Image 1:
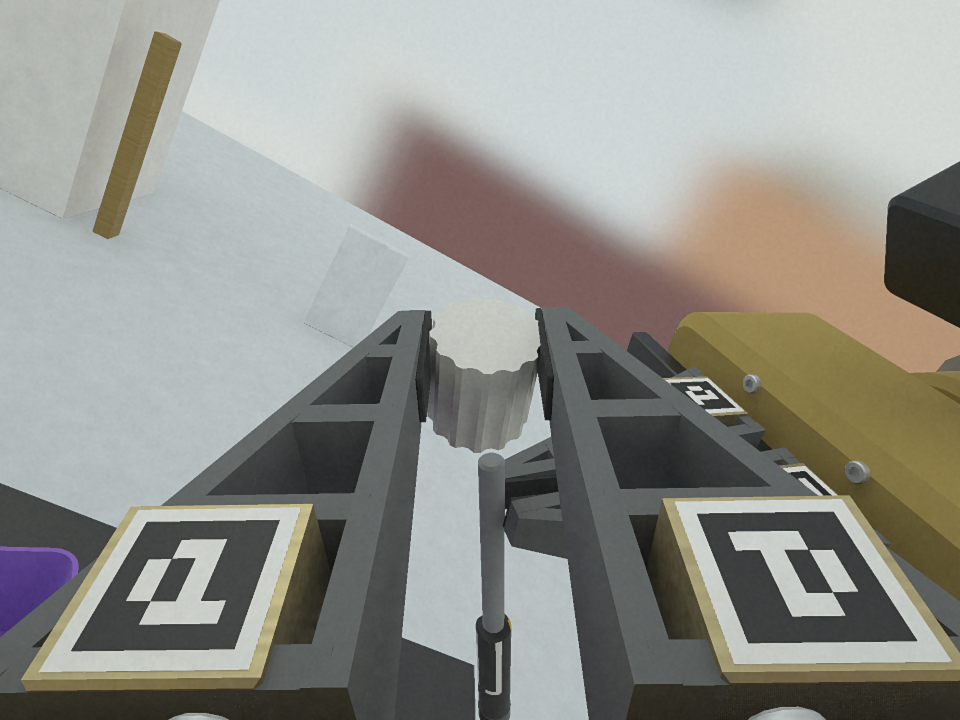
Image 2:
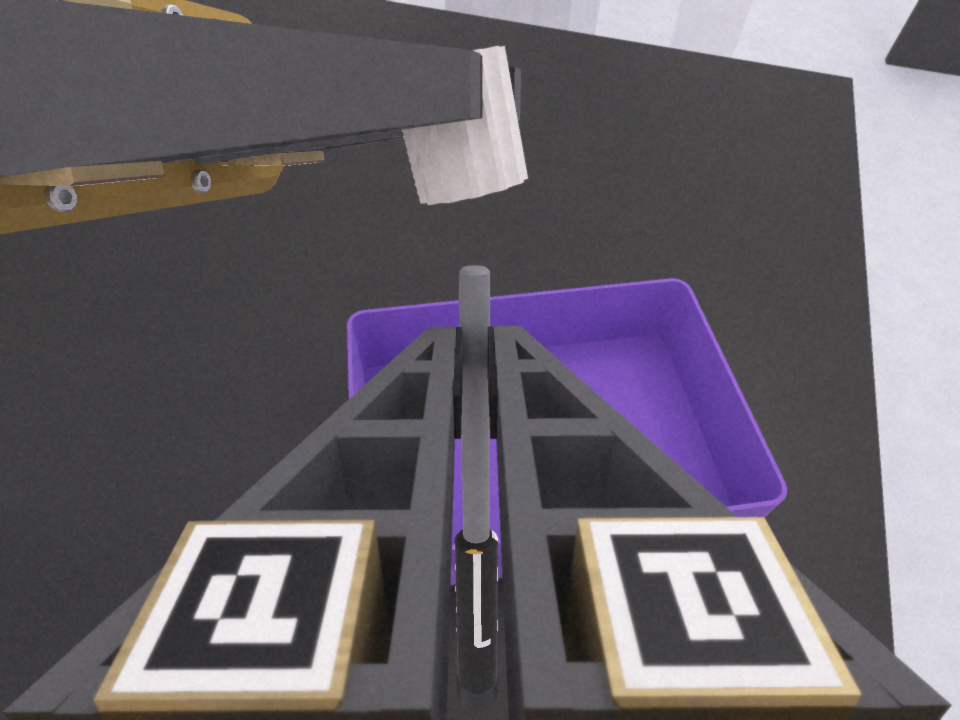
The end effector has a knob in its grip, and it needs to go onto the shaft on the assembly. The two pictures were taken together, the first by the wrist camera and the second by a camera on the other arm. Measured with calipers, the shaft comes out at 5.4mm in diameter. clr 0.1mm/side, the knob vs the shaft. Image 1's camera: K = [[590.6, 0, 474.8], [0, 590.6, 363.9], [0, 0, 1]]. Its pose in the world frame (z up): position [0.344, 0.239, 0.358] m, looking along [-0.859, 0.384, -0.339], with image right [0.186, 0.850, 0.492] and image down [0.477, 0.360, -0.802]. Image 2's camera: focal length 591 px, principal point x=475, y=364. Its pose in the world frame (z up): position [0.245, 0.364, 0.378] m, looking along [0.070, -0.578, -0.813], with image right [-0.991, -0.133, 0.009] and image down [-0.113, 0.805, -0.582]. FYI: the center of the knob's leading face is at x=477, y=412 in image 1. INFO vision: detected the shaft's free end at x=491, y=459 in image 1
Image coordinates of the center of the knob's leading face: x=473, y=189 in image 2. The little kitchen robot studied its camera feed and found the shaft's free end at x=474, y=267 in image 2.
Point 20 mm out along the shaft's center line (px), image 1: x=490, y=376
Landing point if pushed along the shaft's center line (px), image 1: x=478, y=462
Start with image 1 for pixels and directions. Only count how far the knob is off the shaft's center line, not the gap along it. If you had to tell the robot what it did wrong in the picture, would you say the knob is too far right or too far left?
I'd say it's too far left.
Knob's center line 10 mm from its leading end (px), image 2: x=460, y=126
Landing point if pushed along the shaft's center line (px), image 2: x=474, y=264
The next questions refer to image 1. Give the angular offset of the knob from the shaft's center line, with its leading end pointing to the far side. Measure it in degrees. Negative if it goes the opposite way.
10.8
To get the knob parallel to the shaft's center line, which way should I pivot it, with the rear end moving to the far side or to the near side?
Far side
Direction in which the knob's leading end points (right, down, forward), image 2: [0.21, 0.89, 0.40]
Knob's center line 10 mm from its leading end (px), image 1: x=482, y=374
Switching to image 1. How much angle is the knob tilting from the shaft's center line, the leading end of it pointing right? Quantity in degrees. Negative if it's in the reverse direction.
-5.9
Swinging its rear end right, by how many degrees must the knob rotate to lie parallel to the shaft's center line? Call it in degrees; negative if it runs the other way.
-5.9
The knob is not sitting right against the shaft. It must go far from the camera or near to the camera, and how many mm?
Far from the camera, by 0.8 mm.
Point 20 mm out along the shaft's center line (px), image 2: x=473, y=143
